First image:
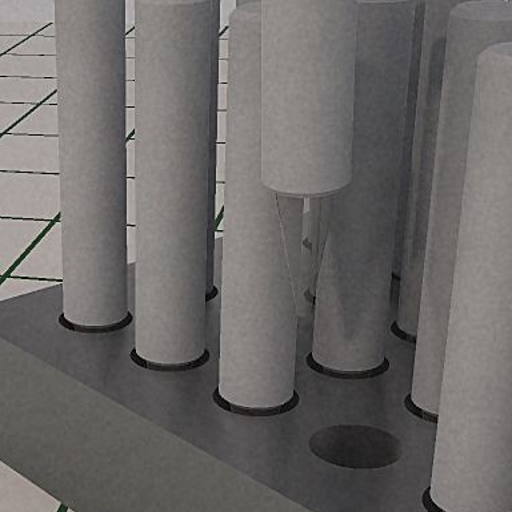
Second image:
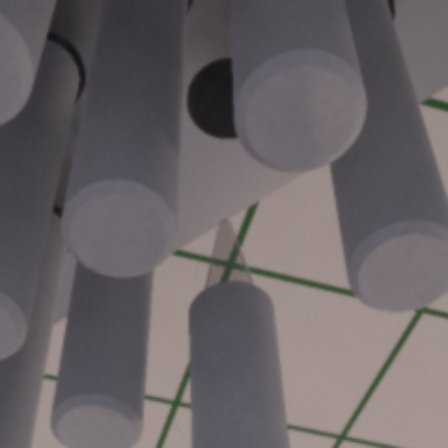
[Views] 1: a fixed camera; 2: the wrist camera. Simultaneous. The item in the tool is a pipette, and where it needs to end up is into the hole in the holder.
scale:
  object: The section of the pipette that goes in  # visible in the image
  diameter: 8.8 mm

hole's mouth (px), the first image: (355, 446)
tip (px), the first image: (303, 314)
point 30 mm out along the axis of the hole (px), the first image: (370, 261)
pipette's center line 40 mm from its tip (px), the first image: (308, 39)
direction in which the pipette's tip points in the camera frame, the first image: [0.08, 0.89, 0.46]
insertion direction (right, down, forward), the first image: [0.03, 0.90, 0.43]
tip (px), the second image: (224, 223)
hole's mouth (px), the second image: (229, 99)
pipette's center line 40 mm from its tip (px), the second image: (238, 416)
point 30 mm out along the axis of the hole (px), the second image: (231, 203)
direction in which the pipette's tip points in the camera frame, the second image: [0.01, -0.78, 0.63]
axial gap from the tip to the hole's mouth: 0.022 m
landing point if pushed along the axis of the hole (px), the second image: (223, 149)
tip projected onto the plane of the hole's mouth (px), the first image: (295, 445)
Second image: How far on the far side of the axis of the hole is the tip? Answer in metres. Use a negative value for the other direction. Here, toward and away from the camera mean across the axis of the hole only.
+0.009
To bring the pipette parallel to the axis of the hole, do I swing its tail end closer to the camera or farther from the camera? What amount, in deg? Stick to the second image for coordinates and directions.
closer, 3°
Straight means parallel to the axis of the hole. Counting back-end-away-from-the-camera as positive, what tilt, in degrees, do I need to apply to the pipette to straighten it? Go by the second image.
-3 degrees
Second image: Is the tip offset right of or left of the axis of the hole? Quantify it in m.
left, 0.001 m
